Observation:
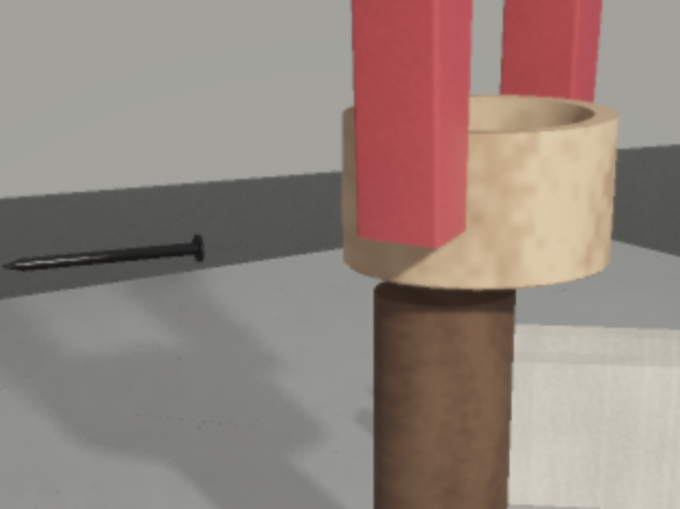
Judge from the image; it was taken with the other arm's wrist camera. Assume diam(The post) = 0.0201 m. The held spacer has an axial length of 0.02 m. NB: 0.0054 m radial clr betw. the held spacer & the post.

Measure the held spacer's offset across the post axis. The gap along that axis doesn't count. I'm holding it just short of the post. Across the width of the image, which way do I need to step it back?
To the left.
